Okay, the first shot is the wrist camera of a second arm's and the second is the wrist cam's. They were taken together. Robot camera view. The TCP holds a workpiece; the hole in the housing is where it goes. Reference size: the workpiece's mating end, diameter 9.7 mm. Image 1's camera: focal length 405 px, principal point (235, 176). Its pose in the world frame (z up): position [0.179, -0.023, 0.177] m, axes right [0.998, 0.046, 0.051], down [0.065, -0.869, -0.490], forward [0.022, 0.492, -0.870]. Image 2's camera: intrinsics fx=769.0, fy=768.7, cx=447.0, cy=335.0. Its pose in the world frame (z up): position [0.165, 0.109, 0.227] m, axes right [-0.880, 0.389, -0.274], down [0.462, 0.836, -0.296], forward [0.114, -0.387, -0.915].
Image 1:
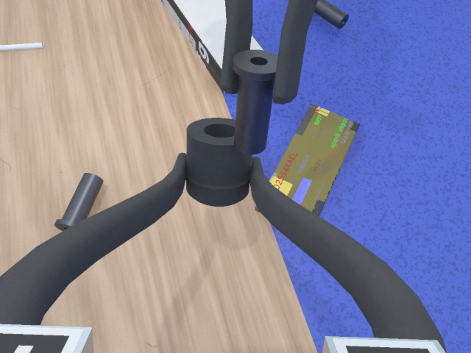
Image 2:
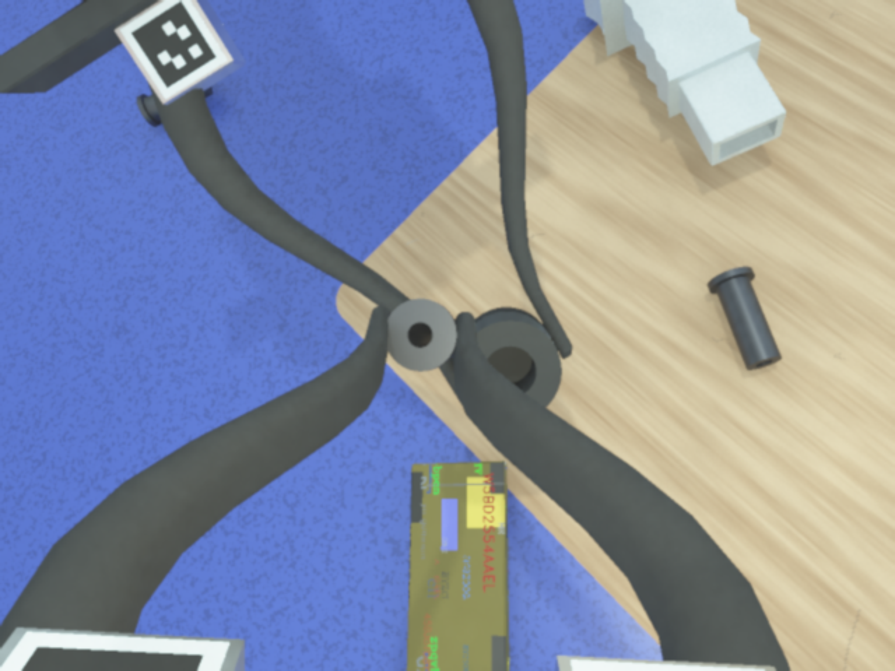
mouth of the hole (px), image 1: (220, 130)
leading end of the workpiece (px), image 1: (249, 144)
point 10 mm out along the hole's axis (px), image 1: (222, 101)
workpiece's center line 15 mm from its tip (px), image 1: (254, 101)
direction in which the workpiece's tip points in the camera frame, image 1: [-0.06, 0.74, 0.67]
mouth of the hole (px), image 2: (510, 372)
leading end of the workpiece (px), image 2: (441, 337)
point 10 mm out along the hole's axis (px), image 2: (512, 382)
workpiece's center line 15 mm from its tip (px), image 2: (430, 336)
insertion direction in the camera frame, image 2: [0.04, -0.17, 0.98]
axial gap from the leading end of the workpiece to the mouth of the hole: 2 mm
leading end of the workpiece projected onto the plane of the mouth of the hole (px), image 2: (442, 335)
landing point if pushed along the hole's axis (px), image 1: (249, 150)
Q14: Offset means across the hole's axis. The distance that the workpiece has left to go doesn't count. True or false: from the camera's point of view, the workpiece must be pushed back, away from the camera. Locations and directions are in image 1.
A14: True
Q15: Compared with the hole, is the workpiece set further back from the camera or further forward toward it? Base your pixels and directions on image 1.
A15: Further forward
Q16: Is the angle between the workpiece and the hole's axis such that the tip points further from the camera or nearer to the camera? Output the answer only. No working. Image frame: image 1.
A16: further
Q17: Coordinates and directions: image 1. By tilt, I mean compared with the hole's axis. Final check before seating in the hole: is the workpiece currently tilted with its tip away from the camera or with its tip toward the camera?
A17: It is tilted with its tip 12.5° away from the camera.
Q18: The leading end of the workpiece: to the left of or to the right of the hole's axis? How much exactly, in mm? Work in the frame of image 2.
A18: left, 15 mm
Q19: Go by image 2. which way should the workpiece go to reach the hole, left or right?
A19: right
